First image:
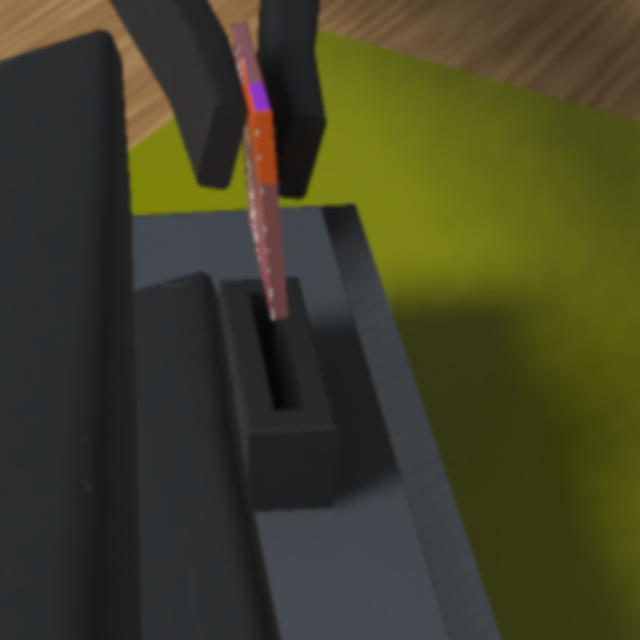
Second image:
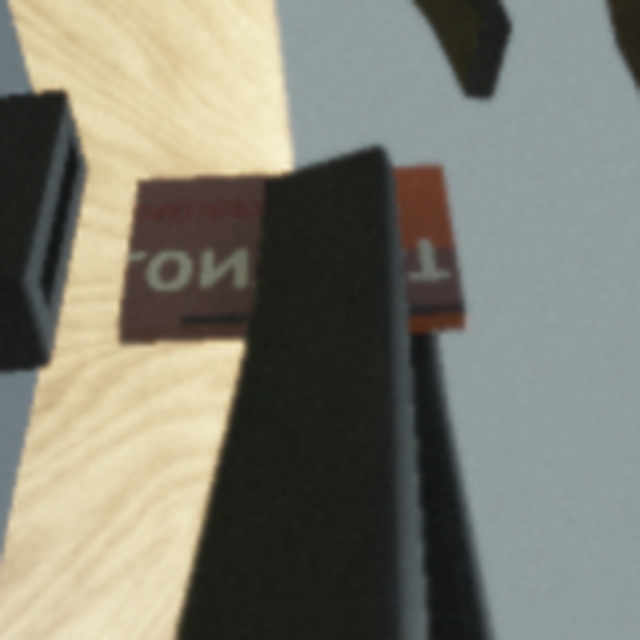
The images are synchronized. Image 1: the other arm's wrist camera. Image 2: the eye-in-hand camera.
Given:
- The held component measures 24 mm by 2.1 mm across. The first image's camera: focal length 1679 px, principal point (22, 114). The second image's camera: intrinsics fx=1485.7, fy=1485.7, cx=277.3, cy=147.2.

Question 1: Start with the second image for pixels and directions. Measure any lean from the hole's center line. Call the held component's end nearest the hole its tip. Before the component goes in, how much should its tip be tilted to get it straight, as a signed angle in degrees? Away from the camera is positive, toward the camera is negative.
+3°
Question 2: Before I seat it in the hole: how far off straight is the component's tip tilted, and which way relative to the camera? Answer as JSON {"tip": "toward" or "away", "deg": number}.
{"tip": "toward", "deg": 3}
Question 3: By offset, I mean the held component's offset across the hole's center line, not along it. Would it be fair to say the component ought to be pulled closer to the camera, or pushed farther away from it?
pushed
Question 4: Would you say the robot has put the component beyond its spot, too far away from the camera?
No
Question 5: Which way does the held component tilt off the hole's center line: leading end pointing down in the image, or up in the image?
Up
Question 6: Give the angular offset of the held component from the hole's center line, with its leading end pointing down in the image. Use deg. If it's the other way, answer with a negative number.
-4
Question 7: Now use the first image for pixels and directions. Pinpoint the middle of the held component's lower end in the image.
(267, 266)
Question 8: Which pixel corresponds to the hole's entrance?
(274, 348)
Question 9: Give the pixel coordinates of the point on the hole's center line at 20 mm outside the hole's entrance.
(277, 225)
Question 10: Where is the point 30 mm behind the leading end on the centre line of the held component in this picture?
(251, 78)
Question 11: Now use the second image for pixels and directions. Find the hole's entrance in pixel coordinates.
(60, 217)
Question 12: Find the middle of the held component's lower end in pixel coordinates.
(128, 257)
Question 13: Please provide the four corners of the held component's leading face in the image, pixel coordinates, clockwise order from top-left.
(136, 178), (139, 195), (118, 346), (115, 328)
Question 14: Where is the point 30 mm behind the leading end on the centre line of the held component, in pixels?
(433, 243)
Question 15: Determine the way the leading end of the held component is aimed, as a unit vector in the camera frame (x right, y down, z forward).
[-1.00, 0.05, 0.03]
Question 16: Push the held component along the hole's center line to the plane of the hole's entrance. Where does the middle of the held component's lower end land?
(50, 266)
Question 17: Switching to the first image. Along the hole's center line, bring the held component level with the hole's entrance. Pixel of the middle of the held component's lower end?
(266, 312)
